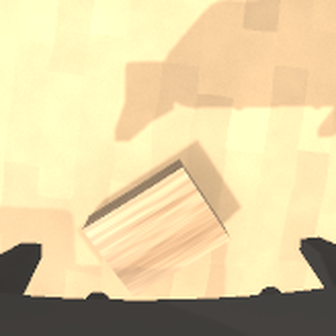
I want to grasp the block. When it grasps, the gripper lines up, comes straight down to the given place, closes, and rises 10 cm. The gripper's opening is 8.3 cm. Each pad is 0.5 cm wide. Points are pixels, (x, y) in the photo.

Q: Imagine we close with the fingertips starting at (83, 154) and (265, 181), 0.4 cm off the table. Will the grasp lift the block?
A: No.
